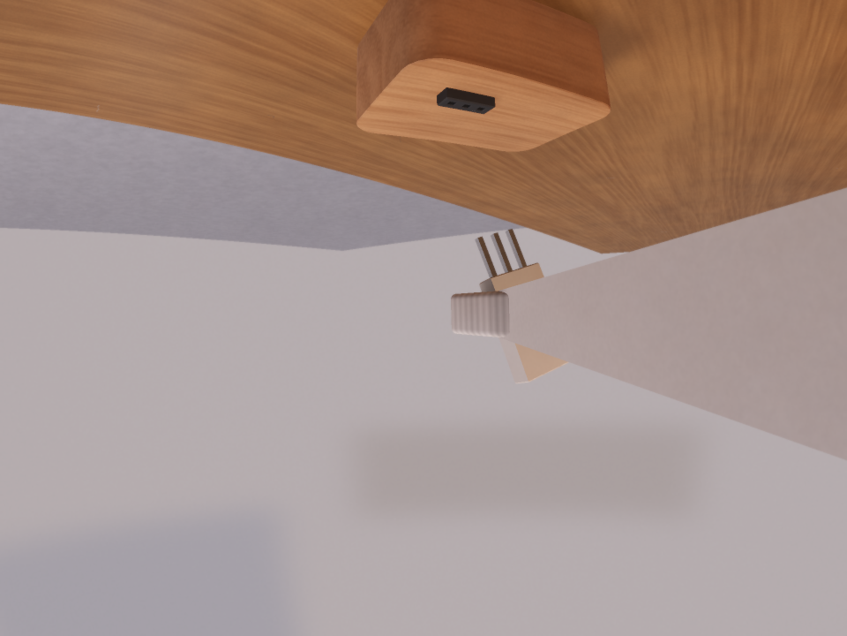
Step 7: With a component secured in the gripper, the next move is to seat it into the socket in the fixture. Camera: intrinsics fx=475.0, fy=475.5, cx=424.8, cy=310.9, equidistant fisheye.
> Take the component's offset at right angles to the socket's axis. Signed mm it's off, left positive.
-5.8 mm
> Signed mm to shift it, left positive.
5.8 mm
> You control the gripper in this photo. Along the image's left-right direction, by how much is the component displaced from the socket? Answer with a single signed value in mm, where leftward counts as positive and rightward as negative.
-5.8 mm
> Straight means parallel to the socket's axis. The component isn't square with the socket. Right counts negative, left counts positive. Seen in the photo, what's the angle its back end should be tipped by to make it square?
18.7°
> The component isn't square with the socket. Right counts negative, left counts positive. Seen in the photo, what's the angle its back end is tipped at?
-18.7°
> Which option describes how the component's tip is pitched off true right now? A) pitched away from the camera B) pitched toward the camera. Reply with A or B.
A
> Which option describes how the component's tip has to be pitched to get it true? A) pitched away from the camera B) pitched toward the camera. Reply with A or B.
B
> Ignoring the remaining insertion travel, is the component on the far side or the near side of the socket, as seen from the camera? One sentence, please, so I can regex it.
It is on the near side.
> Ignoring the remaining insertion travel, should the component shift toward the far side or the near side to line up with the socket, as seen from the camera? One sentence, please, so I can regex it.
It should shift toward the far side.
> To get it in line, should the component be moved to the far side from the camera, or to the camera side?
To the far side from the camera, 10.0 mm.
